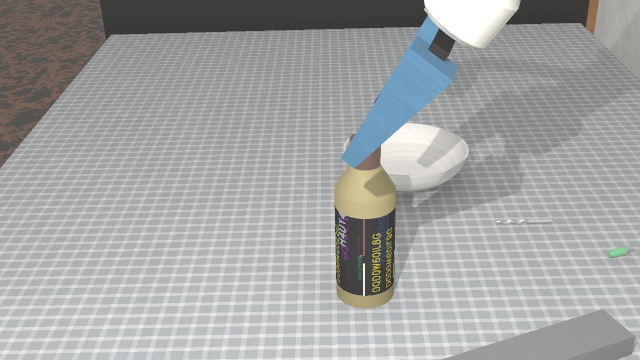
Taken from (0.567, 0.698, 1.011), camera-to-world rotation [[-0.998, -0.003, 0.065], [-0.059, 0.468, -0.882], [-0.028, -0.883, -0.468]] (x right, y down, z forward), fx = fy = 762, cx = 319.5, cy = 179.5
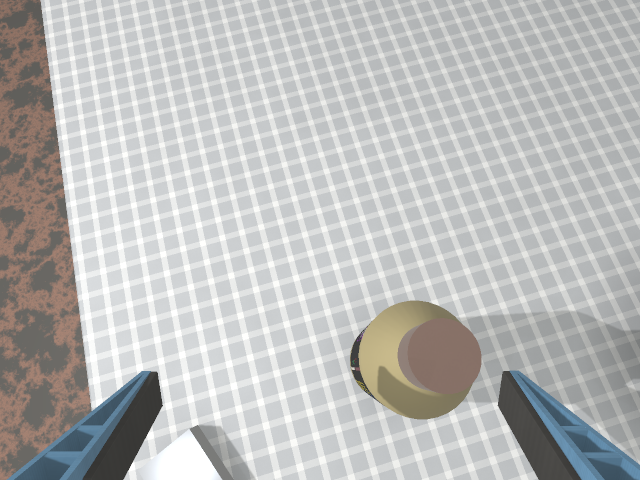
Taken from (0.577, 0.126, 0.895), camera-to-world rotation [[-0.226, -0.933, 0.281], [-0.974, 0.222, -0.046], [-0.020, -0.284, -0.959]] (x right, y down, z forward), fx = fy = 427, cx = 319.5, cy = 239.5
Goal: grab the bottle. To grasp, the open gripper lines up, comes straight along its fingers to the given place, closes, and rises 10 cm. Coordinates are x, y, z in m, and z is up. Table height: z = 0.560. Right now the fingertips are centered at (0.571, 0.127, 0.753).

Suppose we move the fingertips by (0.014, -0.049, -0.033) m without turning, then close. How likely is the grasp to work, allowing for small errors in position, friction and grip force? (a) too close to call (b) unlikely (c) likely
a

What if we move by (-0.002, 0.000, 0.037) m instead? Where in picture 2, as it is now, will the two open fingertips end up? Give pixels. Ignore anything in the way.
(101, 406) and (565, 406)

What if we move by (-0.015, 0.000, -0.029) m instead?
(194, 424) and (482, 424)

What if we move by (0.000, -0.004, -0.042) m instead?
(207, 381) and (468, 381)
